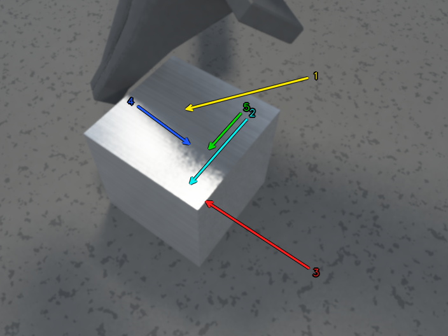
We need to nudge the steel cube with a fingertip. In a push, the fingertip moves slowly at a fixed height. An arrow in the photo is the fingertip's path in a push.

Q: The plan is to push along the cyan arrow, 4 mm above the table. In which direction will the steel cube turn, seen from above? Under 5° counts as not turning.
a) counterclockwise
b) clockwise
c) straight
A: c
